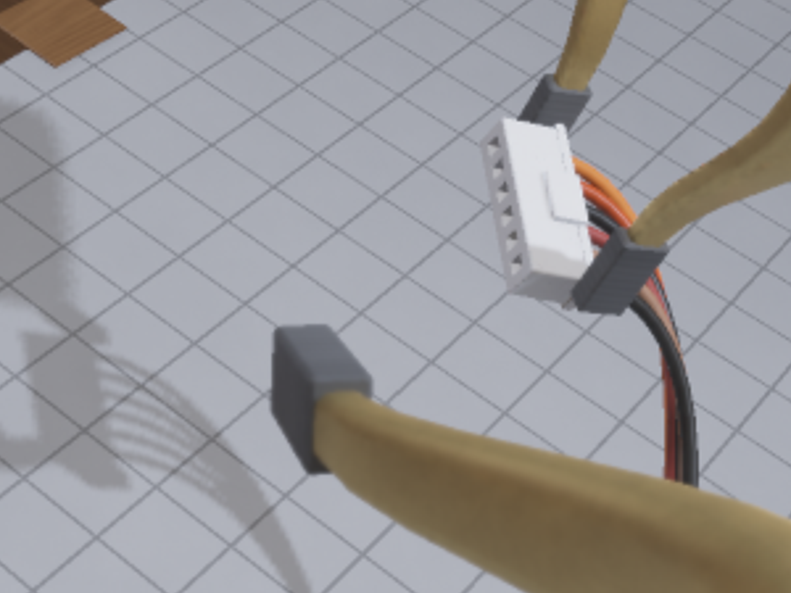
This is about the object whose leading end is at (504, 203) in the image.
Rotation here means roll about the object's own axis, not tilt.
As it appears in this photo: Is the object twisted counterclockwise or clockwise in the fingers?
Clockwise
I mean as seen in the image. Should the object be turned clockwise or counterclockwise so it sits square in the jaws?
Counterclockwise
